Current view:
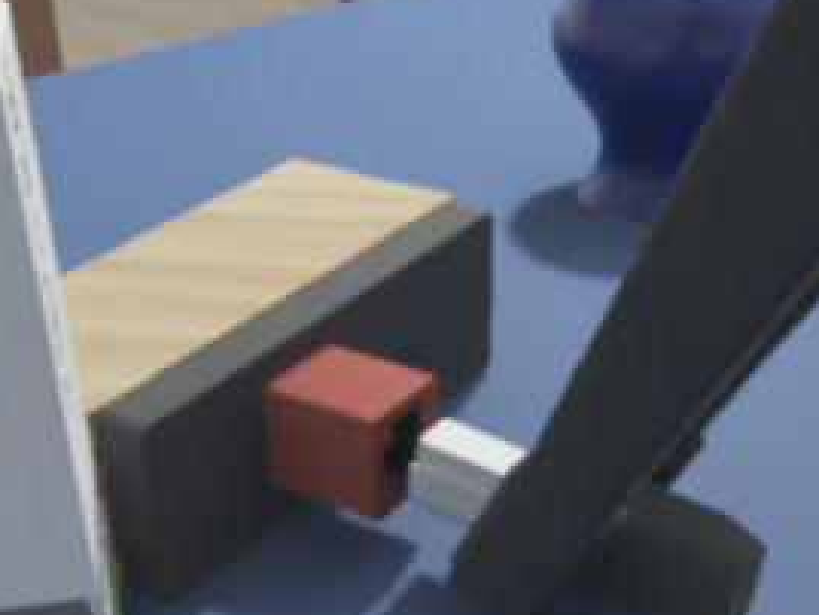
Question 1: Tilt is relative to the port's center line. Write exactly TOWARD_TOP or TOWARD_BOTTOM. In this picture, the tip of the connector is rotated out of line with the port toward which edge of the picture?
TOWARD_TOP
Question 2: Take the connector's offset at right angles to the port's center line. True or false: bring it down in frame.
False
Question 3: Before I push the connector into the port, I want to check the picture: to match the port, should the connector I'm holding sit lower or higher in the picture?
higher
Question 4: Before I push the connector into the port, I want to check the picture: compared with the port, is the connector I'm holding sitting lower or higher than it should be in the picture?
lower
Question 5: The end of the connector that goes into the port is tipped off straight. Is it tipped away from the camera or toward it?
toward
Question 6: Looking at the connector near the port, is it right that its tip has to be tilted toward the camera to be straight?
No
